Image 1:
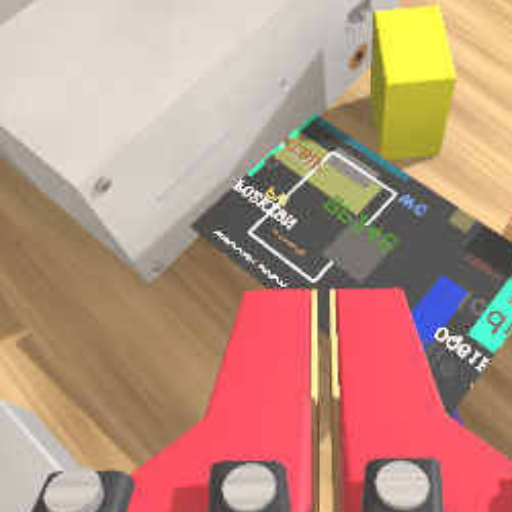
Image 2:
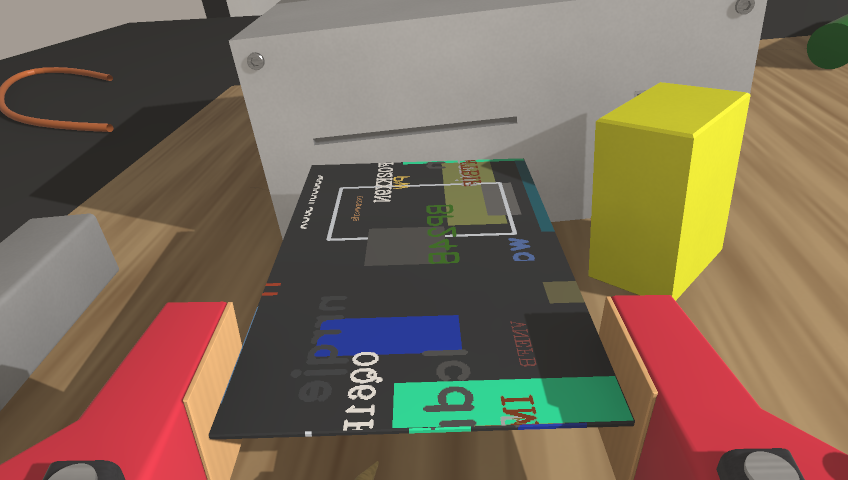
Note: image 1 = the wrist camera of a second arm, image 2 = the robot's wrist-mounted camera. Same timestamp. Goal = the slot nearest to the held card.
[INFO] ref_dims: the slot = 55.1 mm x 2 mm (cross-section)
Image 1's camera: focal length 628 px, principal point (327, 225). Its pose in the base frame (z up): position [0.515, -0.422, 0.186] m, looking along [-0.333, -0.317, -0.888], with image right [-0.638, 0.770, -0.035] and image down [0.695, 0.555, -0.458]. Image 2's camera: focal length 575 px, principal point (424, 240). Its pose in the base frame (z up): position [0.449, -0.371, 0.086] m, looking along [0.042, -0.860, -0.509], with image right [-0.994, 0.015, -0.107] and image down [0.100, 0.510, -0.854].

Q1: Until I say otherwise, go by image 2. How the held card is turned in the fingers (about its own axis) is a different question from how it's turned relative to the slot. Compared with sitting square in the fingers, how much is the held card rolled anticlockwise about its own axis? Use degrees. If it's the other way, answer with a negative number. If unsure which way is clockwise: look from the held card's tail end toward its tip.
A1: 1
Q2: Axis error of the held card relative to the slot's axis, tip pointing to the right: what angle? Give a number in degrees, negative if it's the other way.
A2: 0
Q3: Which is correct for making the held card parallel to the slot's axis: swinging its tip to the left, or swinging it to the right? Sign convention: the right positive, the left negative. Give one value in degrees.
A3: 0
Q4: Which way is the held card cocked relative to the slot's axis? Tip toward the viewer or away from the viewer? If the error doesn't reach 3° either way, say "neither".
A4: neither
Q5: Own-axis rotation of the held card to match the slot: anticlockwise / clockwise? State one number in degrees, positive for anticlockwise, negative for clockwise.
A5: 5
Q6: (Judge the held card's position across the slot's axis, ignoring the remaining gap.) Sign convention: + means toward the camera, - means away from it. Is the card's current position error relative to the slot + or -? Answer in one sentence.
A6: The error is -.
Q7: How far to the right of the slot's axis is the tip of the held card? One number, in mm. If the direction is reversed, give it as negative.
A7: 1
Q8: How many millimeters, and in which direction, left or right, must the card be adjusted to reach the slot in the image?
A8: 1 mm, left
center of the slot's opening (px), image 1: (224, 138)
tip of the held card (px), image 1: (255, 166)
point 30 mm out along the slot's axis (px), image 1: (300, 193)
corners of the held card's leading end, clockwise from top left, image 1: (193, 222), (311, 115), (311, 117), (193, 223)
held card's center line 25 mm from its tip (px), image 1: (319, 212)
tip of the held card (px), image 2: (417, 163)
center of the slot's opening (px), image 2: (414, 130)
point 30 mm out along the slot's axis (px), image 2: (414, 177)
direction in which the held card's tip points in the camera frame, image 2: [-0.01, -0.51, 0.86]
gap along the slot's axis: 12 mm
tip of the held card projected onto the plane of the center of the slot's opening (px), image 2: (417, 146)
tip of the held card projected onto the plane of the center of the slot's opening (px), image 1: (227, 146)
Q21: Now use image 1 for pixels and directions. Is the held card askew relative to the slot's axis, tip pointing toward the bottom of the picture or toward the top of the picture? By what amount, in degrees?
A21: 0°
